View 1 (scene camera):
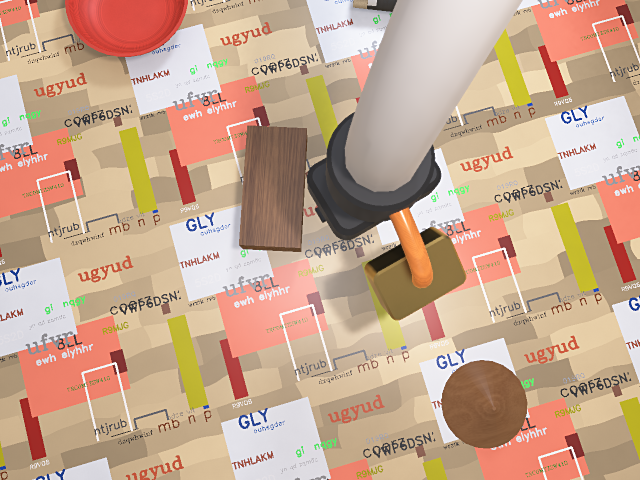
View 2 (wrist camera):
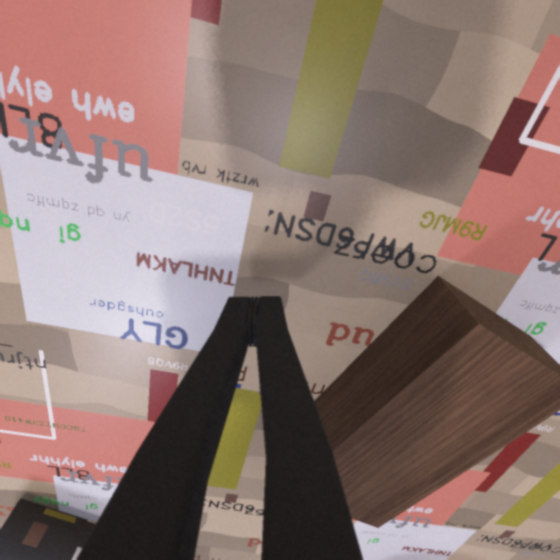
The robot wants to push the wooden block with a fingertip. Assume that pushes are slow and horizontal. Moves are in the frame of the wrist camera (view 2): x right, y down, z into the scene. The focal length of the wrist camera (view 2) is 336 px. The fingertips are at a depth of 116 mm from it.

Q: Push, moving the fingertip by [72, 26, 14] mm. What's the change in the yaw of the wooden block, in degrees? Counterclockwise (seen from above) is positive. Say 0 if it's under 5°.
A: -31
